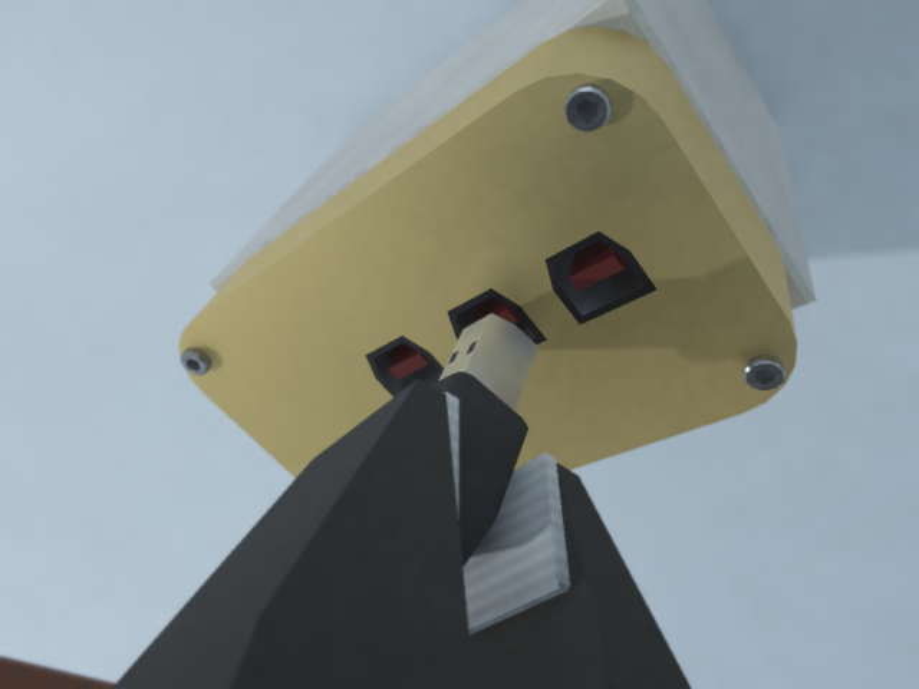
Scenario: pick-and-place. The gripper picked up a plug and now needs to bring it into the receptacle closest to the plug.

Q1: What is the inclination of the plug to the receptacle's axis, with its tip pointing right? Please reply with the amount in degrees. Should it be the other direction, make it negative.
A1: 3

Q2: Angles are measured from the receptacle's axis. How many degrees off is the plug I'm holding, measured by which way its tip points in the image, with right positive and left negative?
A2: 3°

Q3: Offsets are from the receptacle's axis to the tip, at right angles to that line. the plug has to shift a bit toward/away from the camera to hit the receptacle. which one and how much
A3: away, 1.7 mm

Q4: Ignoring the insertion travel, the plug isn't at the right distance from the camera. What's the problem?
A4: It's too close to the camera.

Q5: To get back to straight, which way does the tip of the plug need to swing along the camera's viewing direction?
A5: Away from the camera

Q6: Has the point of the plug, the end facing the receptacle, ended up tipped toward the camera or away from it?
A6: Toward the camera

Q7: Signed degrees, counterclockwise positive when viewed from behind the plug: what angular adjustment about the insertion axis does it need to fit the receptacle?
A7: -7
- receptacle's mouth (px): [491, 328]
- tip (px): [498, 338]
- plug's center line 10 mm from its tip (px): [472, 398]
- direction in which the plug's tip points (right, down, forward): [0.34, -0.70, 0.62]
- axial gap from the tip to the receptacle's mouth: 3.6 mm
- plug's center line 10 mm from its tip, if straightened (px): [480, 390]
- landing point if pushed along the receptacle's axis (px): [504, 321]
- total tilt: 11°
